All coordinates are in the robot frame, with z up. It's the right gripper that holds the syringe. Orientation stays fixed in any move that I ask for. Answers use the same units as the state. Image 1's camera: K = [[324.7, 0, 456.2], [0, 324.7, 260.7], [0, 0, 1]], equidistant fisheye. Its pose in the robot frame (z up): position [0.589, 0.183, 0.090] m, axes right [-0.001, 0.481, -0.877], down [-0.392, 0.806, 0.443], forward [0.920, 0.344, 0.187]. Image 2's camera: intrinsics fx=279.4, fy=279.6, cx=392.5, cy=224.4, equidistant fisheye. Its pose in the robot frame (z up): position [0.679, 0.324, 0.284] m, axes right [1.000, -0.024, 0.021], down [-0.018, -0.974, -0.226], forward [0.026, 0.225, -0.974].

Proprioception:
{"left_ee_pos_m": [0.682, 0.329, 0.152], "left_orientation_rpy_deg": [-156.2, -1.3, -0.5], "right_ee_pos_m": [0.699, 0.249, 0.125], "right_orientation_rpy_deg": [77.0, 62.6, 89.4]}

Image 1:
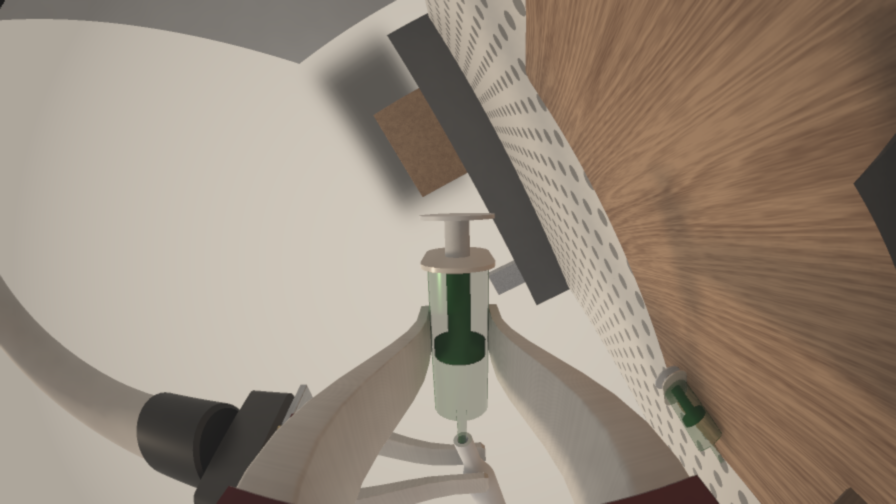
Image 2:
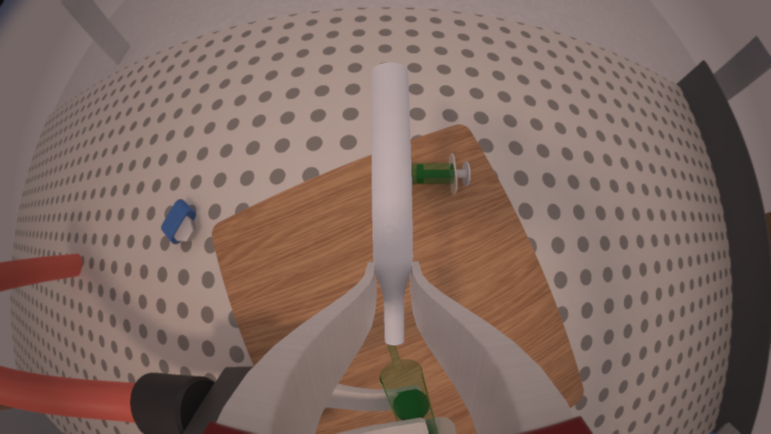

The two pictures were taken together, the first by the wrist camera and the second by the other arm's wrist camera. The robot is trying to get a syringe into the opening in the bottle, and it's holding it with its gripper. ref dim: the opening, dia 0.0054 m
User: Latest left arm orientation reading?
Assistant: [-156.2, -1.3, -0.5]
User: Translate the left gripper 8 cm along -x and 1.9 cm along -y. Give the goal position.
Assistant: [0.602, 0.310, 0.152]
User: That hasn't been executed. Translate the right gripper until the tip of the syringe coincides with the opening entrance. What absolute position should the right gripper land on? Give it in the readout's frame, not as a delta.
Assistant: [0.701, 0.250, 0.125]
